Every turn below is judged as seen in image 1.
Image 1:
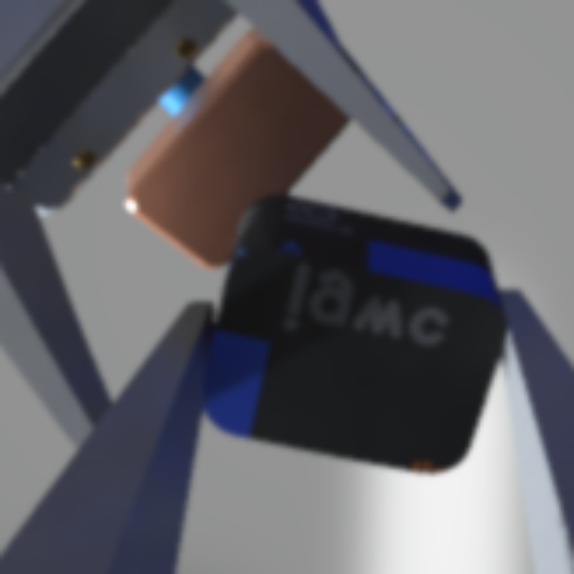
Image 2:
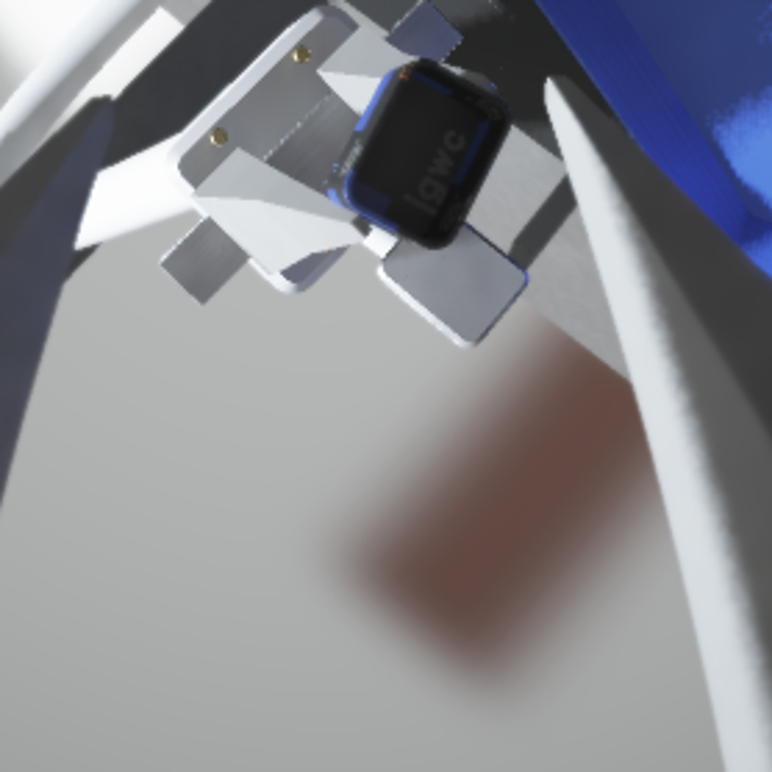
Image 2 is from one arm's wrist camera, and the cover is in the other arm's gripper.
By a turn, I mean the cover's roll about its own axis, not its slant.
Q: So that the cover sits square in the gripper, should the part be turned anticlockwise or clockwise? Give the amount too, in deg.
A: 16° anticlockwise
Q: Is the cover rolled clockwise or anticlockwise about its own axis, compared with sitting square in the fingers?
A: Clockwise
